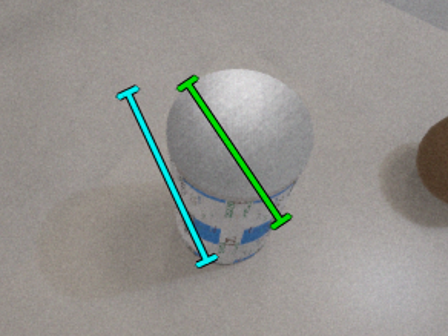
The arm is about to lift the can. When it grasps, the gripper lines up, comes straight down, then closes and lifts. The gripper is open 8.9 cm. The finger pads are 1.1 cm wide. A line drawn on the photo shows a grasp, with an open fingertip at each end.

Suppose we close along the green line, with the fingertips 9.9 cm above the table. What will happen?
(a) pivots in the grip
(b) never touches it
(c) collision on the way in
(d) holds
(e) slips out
d
